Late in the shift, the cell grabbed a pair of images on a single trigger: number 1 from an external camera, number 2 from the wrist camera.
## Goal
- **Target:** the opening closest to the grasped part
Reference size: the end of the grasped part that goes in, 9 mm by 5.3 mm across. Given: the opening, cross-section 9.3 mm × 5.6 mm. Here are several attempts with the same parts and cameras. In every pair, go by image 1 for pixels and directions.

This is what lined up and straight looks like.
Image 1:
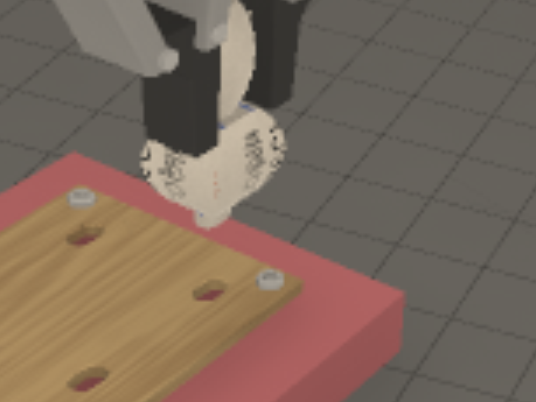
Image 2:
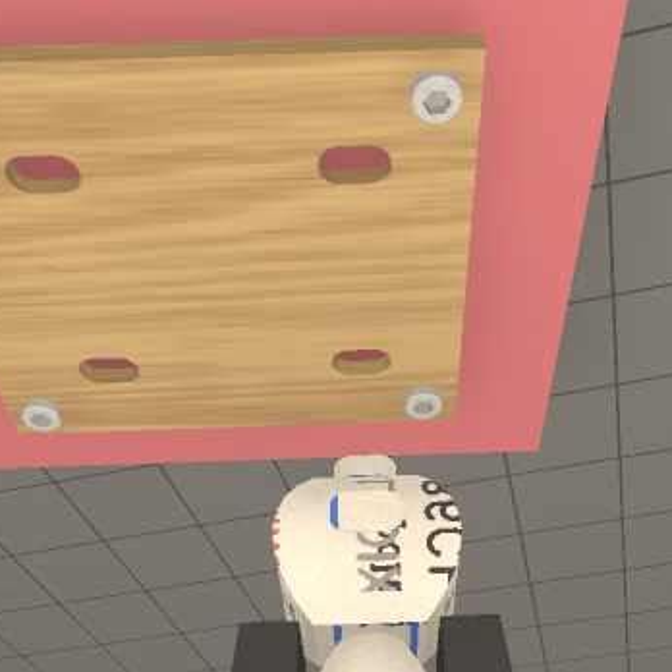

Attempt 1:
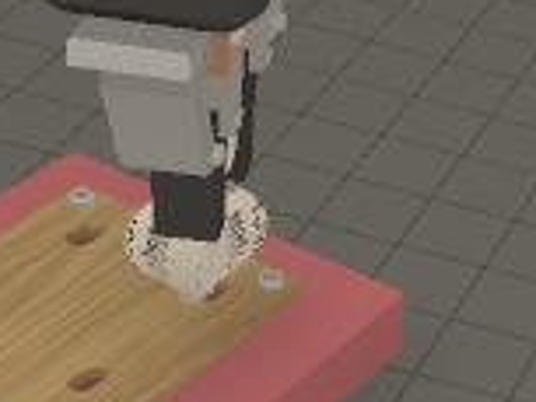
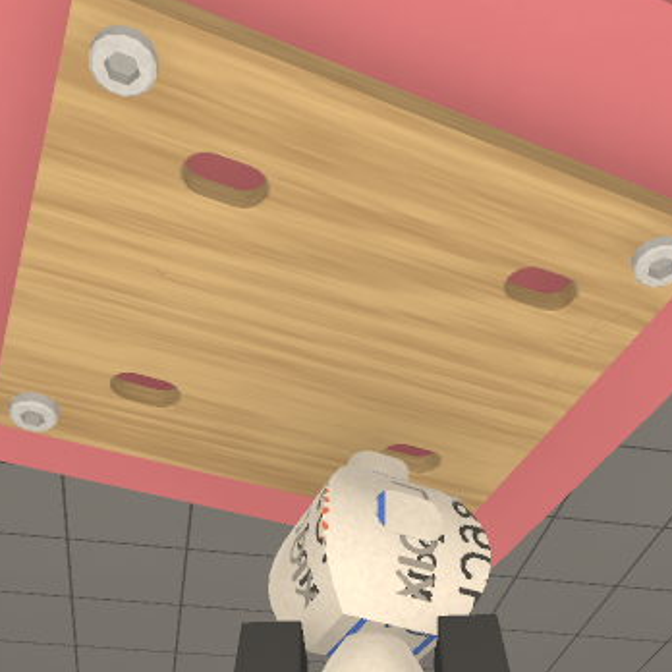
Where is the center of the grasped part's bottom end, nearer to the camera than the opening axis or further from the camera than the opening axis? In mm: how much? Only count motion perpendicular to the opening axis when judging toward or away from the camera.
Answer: 4.2 mm nearer
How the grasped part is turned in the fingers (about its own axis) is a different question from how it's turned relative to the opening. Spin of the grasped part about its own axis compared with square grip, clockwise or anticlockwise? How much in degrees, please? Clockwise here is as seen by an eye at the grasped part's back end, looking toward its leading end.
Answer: 26° clockwise
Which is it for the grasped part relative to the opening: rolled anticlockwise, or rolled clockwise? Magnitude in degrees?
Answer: 1° clockwise
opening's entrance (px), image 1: [210, 289]

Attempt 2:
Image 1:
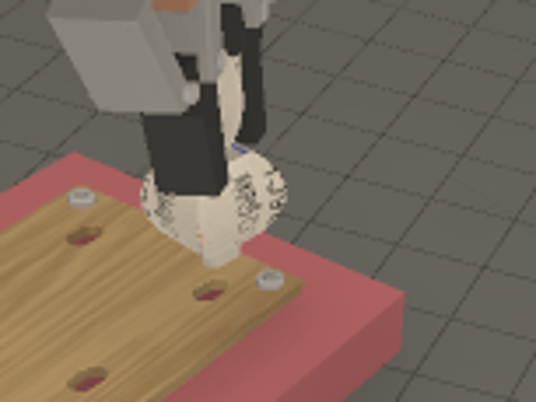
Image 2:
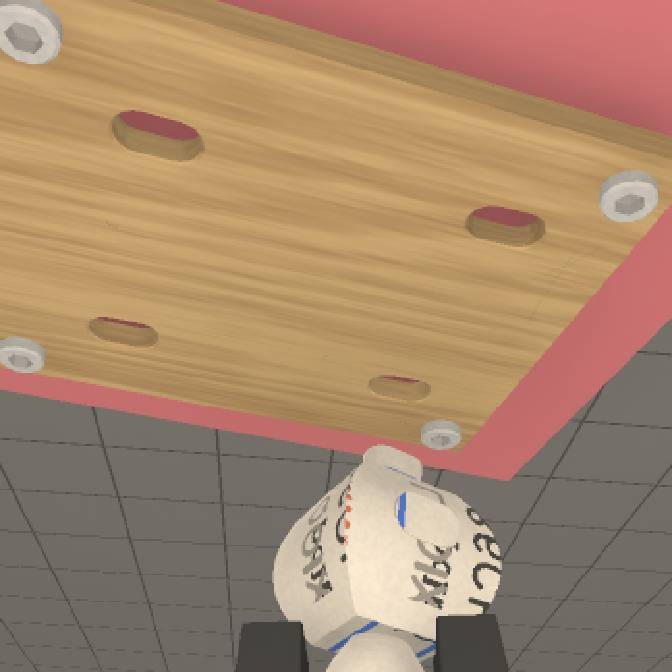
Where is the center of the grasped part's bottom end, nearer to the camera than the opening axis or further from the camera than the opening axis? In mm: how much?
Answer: 1.6 mm nearer
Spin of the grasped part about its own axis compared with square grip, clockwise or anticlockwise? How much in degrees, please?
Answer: 32° clockwise
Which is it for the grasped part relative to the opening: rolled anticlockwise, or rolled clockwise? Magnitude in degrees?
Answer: 13° clockwise
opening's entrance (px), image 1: [210, 289]
